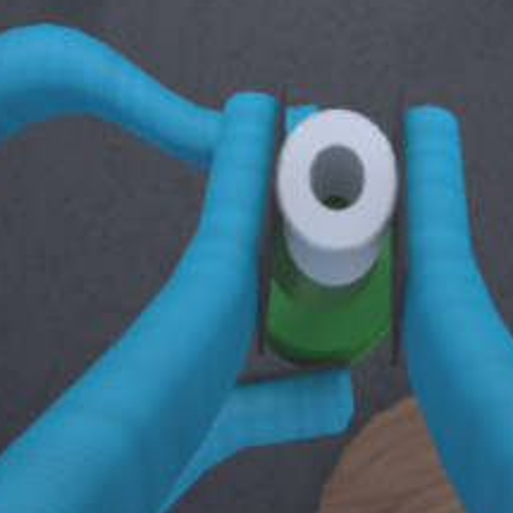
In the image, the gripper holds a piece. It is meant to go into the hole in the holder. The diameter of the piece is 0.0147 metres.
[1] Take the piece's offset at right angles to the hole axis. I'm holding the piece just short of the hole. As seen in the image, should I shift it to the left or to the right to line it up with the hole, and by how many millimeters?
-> To the left, 2 mm
